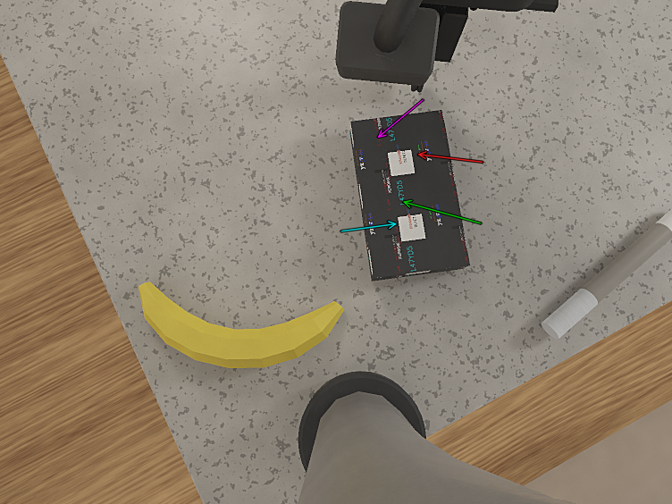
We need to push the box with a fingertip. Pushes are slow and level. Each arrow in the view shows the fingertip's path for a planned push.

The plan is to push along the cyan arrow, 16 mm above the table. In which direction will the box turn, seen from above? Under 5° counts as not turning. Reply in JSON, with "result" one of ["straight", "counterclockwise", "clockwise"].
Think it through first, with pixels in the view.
The push goes from (341, 231) to (395, 223).
In the view, it goes mostly right.
The center of mass is at (406, 195).
The push's line passes below the center of mass.
Pushing right, below the center of mass, turns it counterclockwise.
Answer: {"result": "counterclockwise"}
